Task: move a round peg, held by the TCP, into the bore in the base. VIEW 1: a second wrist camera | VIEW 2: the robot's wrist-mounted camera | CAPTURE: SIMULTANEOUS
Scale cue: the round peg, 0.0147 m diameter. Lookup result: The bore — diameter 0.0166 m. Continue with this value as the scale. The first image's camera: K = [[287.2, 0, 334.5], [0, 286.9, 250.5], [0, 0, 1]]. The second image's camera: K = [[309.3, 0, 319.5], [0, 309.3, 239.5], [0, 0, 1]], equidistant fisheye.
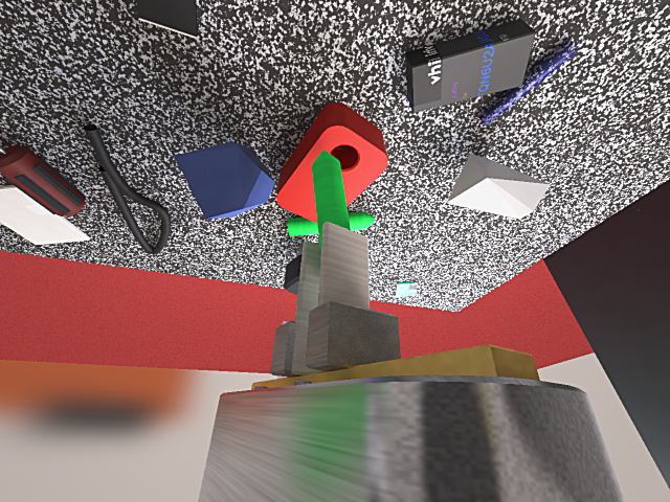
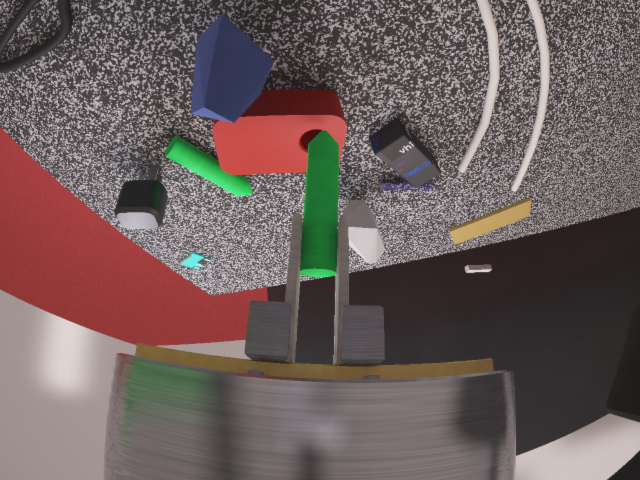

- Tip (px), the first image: (324, 153)
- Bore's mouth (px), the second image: (315, 141)
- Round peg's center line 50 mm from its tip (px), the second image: (320, 226)
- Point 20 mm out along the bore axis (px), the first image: (345, 181)

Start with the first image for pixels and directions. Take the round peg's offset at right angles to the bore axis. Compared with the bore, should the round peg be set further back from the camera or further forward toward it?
Further back

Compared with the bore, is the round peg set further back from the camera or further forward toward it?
Further forward

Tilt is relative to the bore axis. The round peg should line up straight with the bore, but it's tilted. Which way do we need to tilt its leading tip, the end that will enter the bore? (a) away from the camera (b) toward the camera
a

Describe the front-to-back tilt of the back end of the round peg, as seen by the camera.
Leaning away from the camera
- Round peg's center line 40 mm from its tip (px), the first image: (332, 219)
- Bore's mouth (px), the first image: (343, 158)
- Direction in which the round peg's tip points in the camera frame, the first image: [-0.12, -0.91, 0.40]
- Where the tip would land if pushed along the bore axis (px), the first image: (324, 142)
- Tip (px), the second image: (324, 132)

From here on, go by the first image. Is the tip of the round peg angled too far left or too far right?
Too far left
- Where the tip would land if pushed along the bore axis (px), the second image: (322, 120)
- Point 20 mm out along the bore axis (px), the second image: (319, 168)

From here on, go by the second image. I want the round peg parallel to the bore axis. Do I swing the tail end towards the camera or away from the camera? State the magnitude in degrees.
Towards, 10°

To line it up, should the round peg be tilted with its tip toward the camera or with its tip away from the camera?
Tilt it 10° with its tip away from the camera.
